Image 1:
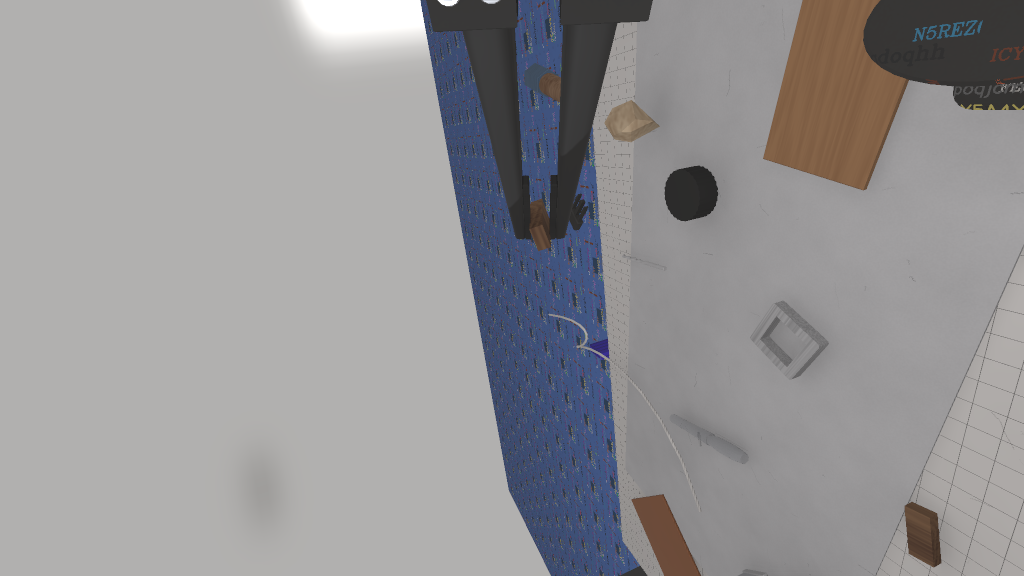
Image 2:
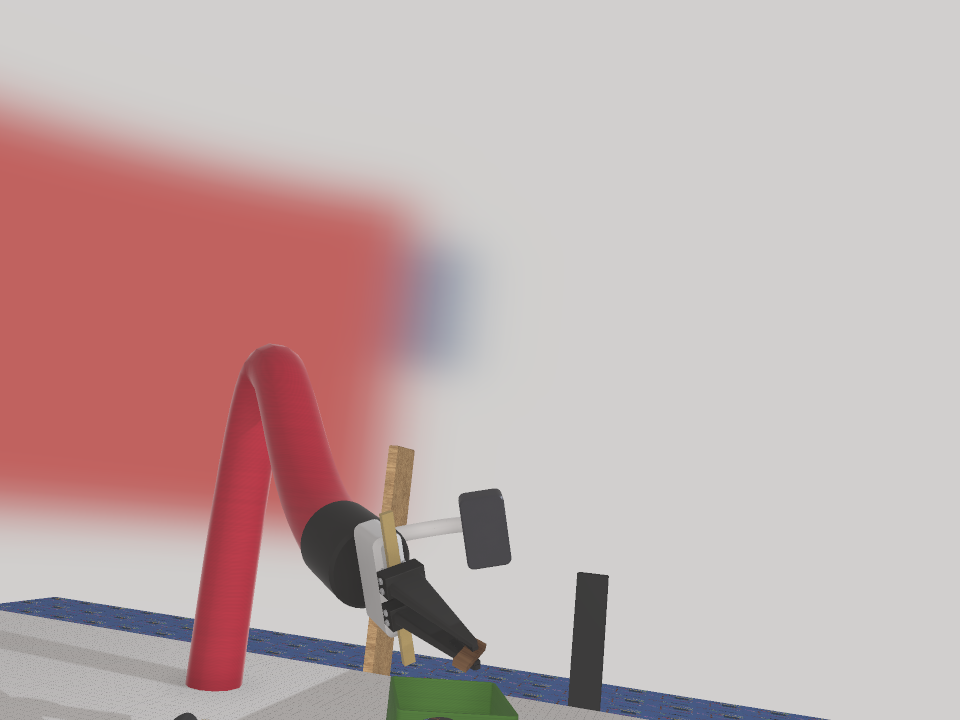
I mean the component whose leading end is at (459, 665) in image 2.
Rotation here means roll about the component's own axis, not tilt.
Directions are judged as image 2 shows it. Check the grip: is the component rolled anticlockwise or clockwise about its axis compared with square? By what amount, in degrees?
Clockwise, 19.0°

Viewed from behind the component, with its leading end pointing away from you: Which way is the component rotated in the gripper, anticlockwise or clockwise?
Anticlockwise
